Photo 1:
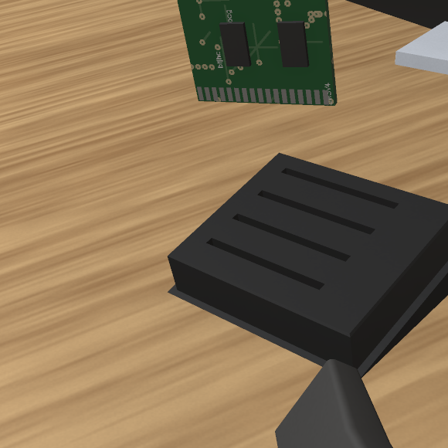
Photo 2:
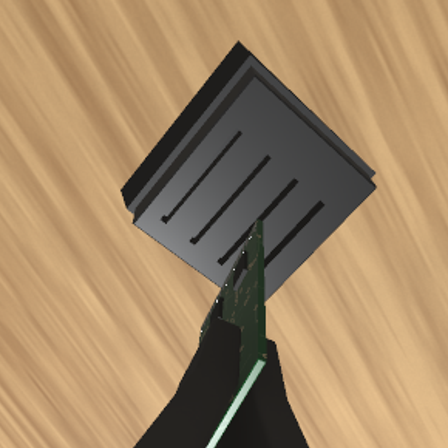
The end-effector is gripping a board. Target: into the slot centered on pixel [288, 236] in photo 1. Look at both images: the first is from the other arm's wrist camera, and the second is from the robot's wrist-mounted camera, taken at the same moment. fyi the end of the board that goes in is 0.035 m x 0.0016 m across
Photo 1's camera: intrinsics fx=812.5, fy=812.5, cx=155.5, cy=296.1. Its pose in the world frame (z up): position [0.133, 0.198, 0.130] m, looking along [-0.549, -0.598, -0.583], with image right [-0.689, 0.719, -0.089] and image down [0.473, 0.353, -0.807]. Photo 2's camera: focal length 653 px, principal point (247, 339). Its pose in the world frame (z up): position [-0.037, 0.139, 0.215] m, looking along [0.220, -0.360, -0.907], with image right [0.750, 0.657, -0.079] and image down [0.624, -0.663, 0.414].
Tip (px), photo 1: (265, 102)
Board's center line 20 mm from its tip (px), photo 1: (252, 21)
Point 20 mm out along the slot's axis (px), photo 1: (279, 174)
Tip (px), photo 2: (230, 276)
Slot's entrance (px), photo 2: (256, 223)
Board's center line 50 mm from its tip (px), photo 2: (222, 389)
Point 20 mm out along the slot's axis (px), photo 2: (262, 249)
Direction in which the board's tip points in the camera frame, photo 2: [0.01, -0.53, 0.85]
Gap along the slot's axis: 34.4 mm
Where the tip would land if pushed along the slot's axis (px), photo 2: (224, 226)
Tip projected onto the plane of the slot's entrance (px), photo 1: (282, 213)
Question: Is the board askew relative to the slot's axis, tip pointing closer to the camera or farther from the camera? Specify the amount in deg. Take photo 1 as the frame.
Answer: Closer, 5°
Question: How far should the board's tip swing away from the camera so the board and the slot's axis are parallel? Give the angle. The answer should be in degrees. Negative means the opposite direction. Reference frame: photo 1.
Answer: 5
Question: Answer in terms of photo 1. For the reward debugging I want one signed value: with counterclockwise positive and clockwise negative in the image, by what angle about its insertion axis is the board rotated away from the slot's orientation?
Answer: 15°
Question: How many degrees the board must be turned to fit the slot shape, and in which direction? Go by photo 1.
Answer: 15° clockwise
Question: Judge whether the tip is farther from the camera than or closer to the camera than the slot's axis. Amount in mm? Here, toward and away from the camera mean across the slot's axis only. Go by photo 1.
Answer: Farther, 9.7 mm
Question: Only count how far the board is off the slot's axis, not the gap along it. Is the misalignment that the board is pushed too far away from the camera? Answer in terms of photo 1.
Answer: Yes
